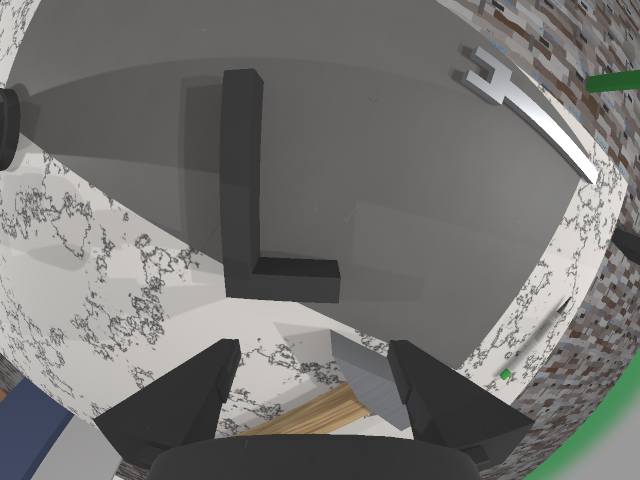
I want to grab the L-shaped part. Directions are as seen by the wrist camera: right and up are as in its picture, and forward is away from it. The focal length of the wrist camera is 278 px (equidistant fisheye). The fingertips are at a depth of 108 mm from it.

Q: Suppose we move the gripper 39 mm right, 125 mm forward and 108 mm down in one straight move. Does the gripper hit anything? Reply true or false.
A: true
